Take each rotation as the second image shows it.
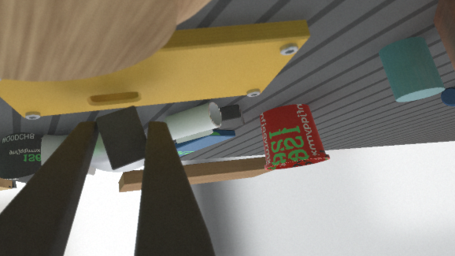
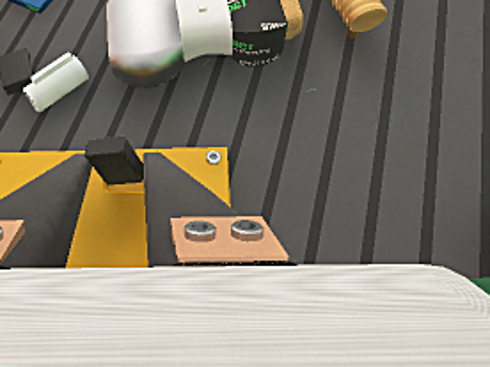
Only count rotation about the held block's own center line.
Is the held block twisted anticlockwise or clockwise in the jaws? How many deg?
9.6 degrees clockwise

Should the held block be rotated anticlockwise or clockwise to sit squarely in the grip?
Anticlockwise
